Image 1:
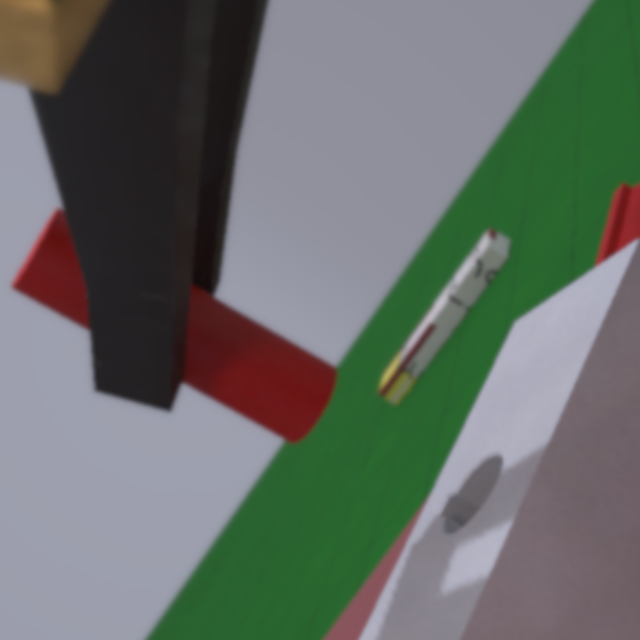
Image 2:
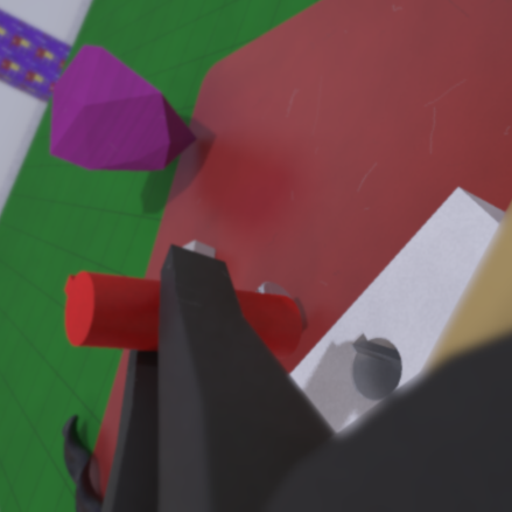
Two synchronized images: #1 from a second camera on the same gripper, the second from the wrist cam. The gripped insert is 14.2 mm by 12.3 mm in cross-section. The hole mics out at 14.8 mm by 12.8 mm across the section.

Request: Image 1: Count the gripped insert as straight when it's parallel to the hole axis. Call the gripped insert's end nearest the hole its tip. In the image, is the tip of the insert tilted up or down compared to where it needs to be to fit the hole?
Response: up
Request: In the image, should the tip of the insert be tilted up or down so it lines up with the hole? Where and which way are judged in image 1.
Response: down
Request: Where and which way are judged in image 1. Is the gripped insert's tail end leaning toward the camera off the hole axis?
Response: yes
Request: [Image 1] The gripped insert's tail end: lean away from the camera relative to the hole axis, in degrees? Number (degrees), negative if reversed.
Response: -9
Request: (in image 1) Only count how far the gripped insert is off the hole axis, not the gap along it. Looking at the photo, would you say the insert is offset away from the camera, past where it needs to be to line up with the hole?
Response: Yes
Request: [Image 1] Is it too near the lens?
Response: No
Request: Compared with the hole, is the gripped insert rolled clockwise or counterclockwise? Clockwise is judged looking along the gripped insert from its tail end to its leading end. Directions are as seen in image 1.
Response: counterclockwise
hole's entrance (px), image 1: (471, 493)
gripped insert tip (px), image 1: (311, 404)
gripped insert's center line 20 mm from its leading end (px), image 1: (187, 334)
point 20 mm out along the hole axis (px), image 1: (350, 410)
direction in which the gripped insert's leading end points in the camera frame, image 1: [0.86, 0.48, 0.19]
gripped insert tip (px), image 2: (280, 326)
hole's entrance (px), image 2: (375, 368)
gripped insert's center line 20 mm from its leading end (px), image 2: (196, 318)
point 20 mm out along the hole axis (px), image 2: (306, 346)
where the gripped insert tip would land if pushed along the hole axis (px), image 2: (364, 353)
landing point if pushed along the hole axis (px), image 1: (454, 502)
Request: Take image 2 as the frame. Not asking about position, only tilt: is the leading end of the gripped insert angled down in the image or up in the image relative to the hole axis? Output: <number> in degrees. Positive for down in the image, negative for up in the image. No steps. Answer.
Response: -10
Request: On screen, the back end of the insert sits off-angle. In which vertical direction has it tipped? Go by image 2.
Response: Down
